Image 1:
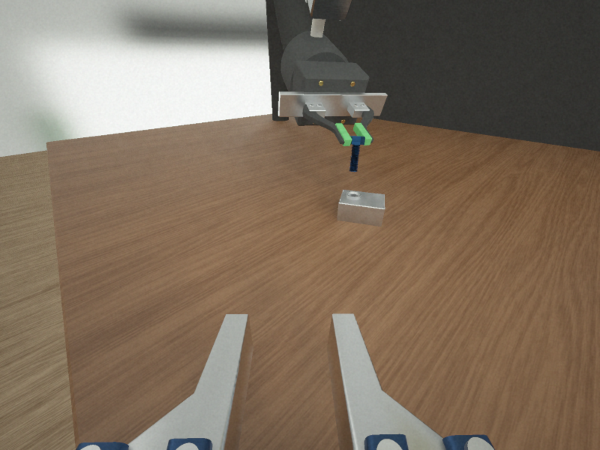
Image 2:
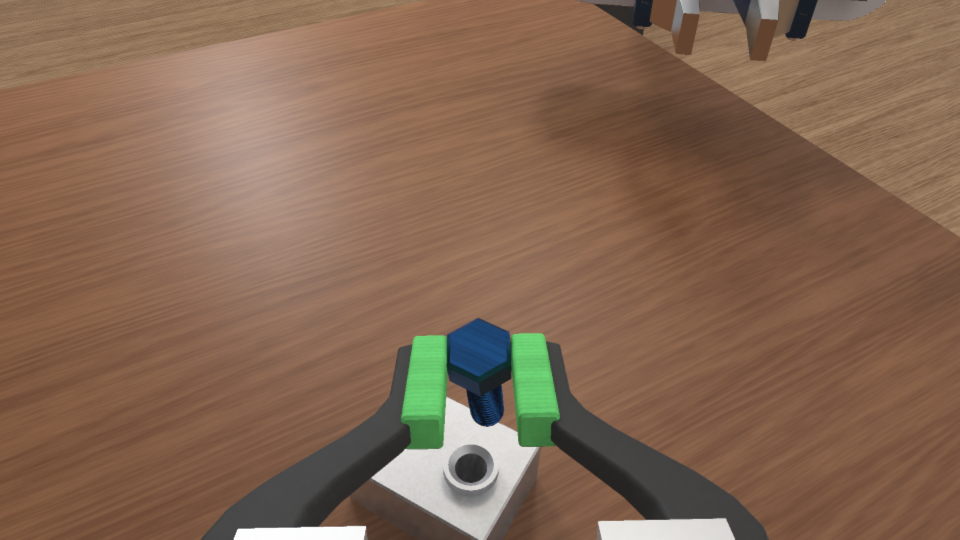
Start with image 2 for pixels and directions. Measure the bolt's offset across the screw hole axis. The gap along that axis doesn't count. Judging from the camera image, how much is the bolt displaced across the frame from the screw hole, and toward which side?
3.7 mm toward the right

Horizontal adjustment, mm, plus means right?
-3.7 mm

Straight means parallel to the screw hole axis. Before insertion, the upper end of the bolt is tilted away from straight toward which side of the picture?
Left

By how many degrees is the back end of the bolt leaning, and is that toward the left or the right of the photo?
4°, toward the left.

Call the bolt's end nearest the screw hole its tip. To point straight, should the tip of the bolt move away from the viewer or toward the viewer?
toward

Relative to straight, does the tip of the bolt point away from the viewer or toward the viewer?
away
